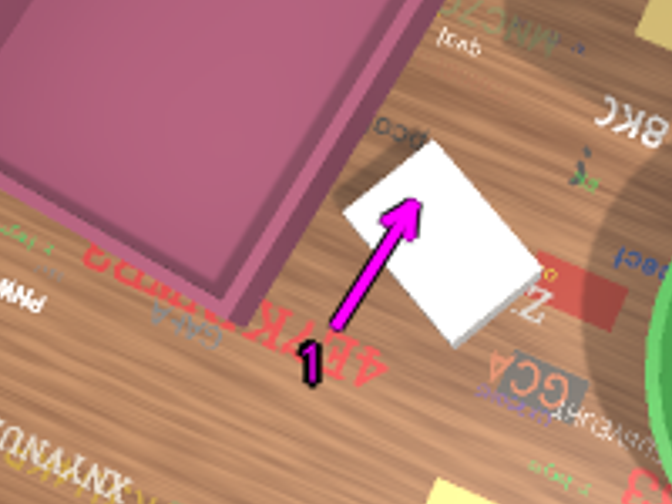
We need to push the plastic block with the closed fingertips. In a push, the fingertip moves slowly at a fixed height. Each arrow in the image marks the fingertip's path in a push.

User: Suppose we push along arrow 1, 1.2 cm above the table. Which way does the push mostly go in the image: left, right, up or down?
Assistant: up

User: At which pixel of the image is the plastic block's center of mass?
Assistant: [444, 247]

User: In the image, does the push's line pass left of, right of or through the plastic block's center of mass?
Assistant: Left of it

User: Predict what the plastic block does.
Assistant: It slides, and turns clockwise by about 35° (seen from above).
